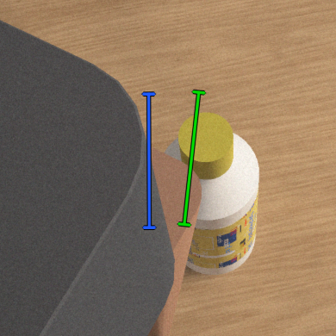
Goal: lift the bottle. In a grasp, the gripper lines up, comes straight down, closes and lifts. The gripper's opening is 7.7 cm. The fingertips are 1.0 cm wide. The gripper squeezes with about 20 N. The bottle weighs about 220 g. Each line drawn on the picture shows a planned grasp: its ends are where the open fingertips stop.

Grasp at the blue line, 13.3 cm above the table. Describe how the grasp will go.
The fingers miss it, and close on air.
